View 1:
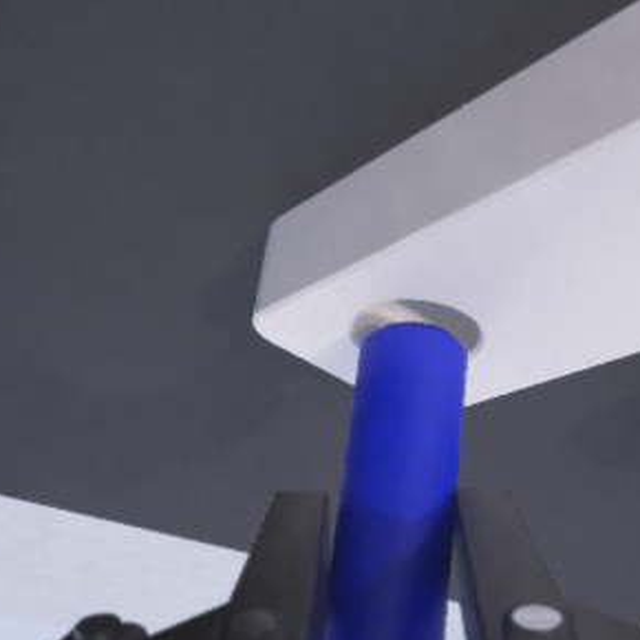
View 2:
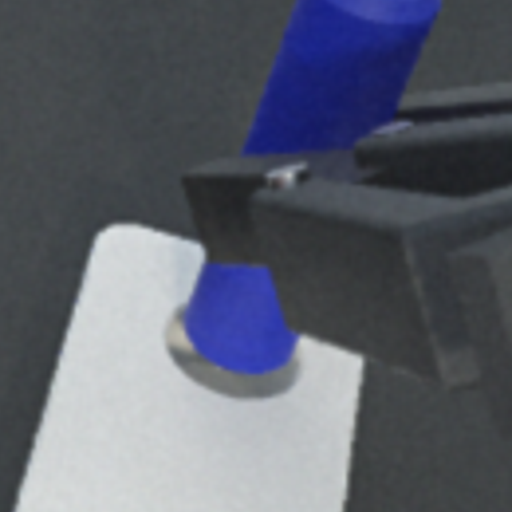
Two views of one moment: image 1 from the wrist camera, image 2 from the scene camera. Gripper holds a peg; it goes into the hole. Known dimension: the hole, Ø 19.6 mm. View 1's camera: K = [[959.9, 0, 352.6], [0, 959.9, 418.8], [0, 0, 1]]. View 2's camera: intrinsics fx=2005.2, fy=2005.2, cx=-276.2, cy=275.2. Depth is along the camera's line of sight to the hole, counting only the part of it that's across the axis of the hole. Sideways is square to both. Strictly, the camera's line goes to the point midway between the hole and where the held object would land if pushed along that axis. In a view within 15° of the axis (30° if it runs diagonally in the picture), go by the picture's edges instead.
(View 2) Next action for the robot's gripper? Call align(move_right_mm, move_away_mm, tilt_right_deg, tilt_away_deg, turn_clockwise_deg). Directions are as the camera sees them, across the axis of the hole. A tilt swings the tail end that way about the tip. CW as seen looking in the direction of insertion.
align(0.1, -0.1, 0, 0, 0)
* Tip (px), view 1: [414, 342]
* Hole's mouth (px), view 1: [415, 336]
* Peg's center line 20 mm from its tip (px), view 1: [401, 462]
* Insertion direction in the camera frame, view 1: [0.12, -0.90, 0.41]
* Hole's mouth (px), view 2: [233, 347]
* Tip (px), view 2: [235, 341]
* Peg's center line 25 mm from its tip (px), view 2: [284, 215]
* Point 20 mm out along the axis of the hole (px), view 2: [272, 247]
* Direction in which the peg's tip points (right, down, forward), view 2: [-0.10, 0.72, 0.69]
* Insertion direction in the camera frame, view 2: [-0.10, 0.72, 0.69]
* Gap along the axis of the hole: 1 mm
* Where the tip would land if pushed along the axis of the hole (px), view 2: [233, 346]
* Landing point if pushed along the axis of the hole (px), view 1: [415, 336]
